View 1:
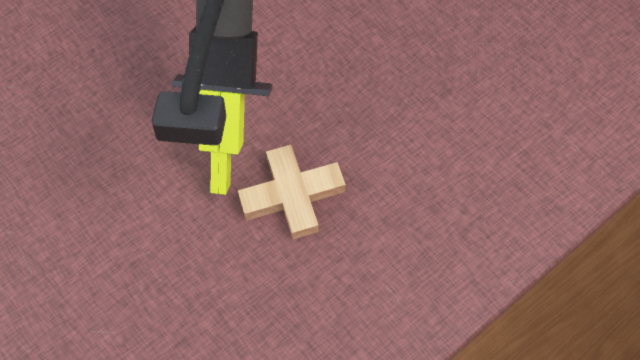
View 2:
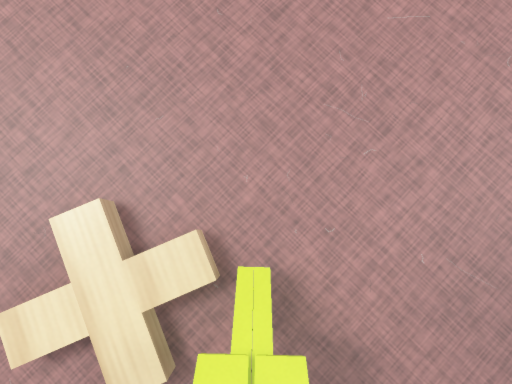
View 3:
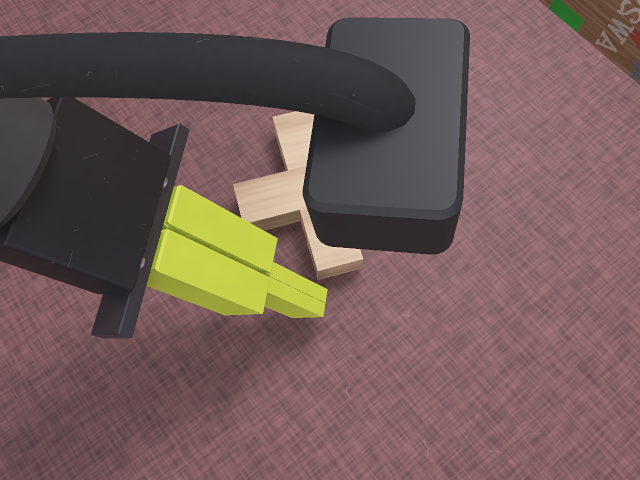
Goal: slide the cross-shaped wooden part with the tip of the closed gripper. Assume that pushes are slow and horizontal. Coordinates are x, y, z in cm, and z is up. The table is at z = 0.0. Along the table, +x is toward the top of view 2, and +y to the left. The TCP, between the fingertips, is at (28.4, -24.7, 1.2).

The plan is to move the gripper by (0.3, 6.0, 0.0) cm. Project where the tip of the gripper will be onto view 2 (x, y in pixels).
(129, 274)

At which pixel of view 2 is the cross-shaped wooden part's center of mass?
(113, 294)

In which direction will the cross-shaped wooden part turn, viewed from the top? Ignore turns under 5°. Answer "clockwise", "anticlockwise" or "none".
anticlockwise
